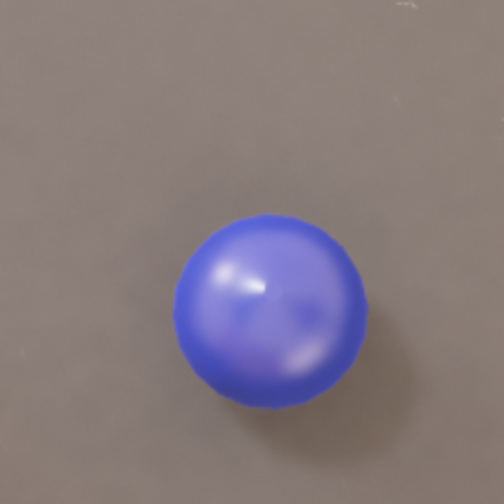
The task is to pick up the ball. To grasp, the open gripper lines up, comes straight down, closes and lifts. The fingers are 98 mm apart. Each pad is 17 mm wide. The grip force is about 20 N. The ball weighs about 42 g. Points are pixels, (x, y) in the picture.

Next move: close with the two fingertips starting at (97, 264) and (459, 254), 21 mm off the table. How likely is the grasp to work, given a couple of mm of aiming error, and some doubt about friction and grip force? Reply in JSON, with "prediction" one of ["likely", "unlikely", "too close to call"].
{"prediction": "too close to call"}
